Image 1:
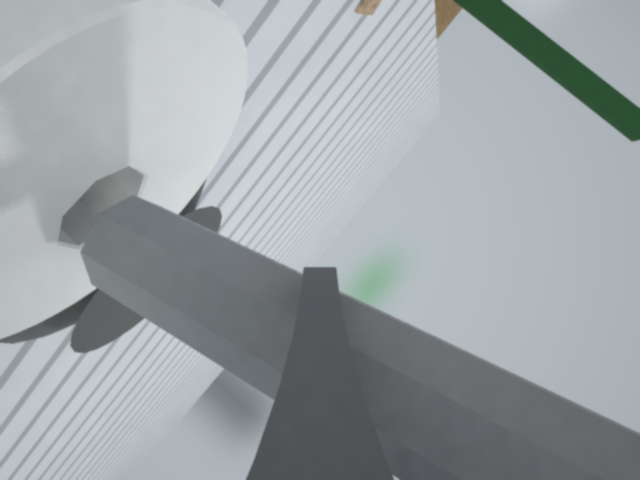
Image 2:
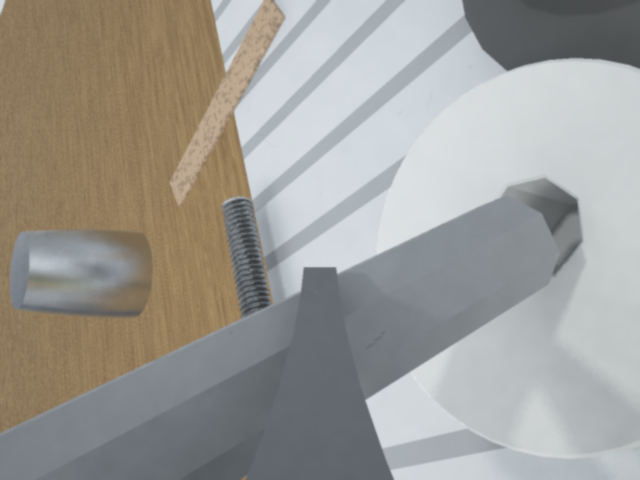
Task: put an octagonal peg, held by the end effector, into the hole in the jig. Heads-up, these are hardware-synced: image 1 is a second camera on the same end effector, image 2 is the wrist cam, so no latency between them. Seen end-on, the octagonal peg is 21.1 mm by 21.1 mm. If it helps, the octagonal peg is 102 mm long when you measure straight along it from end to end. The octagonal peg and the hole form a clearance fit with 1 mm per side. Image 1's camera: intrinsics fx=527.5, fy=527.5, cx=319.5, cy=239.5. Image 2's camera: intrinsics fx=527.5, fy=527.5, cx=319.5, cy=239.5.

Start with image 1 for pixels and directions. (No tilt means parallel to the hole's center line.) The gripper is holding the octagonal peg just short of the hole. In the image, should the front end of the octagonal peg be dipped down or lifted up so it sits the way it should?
up
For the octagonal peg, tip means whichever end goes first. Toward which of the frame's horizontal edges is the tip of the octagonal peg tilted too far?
Toward the bottom edge
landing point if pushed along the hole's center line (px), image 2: (537, 247)
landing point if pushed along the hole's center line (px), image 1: (90, 209)
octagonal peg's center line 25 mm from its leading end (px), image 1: (207, 287)
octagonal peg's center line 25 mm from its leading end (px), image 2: (432, 287)
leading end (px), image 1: (127, 243)
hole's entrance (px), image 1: (104, 208)
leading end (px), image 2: (512, 243)
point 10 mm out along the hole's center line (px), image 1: (135, 236)
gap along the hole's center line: 11.6 mm
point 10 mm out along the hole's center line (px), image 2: (508, 223)
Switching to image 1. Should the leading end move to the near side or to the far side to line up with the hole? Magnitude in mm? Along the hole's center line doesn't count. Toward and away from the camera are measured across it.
4.6 mm to the far side
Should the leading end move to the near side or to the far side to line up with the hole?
far side
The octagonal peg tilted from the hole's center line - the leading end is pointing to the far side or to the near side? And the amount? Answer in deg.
26° to the far side
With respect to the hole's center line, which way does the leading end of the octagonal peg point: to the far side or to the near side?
far side
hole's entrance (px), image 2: (529, 228)
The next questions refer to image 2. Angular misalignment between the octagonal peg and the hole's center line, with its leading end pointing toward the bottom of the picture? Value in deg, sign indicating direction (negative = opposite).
-27
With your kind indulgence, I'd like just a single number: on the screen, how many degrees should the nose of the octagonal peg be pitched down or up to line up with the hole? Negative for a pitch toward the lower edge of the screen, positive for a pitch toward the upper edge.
-27°
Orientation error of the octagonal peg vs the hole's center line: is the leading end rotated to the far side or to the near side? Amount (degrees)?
8° to the near side
